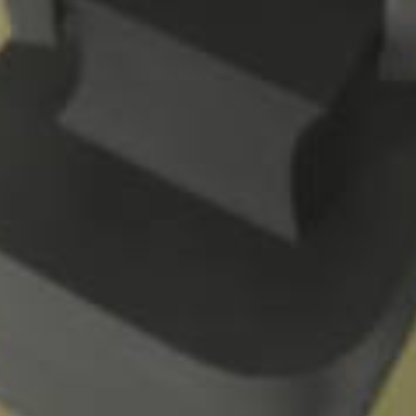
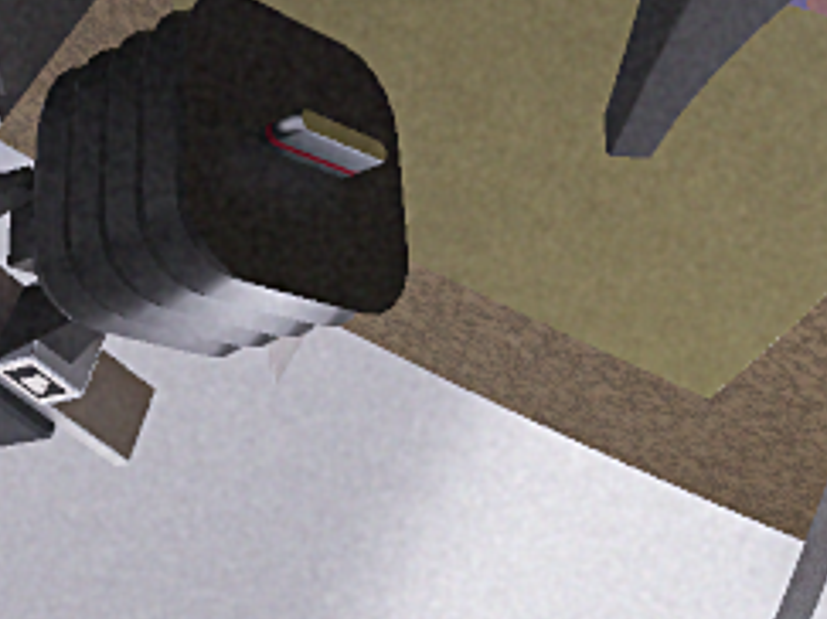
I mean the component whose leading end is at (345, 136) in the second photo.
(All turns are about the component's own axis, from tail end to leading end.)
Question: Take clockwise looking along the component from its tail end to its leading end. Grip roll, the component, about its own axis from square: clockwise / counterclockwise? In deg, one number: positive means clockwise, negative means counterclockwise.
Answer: 24
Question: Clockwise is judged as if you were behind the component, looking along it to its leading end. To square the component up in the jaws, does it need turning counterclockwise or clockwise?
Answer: counterclockwise
